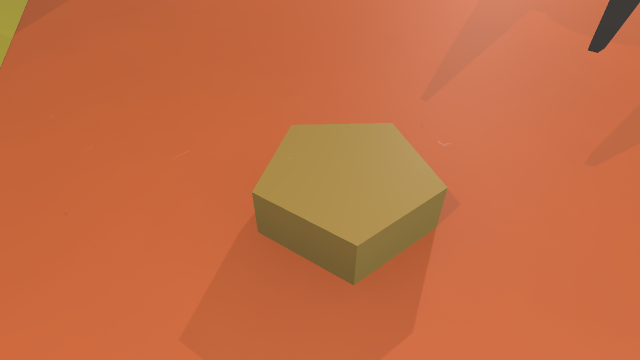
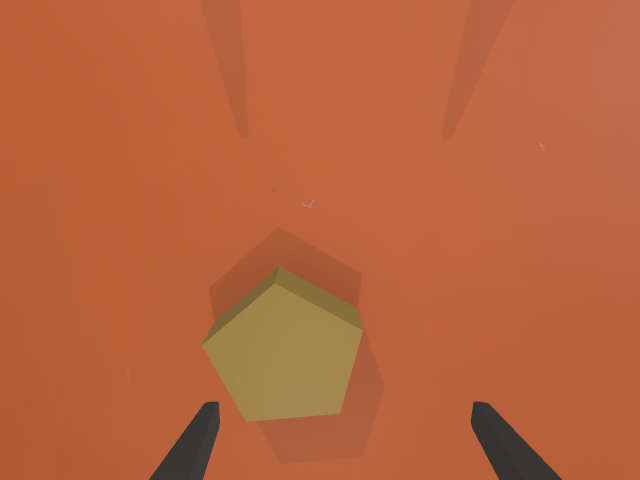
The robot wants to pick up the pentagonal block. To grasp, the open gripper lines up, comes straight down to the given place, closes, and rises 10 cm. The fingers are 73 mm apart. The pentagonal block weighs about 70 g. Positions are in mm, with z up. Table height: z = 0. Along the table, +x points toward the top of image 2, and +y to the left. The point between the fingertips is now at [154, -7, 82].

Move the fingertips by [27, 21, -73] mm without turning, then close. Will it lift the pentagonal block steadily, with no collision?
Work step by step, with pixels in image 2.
Open fingertips: [206, 247] and [368, 248]
Their height above the table: 9 mm
Way in: clear.
Between the pads: nothing. They close 8 mm to the side of it.
Answer: No.

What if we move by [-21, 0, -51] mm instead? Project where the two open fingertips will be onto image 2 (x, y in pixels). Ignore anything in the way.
[251, 368] and [419, 369]

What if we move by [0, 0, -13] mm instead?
[229, 383] and [456, 383]

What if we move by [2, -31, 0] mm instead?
[329, 403] and [581, 403]

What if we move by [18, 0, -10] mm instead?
[223, 338] and [464, 339]
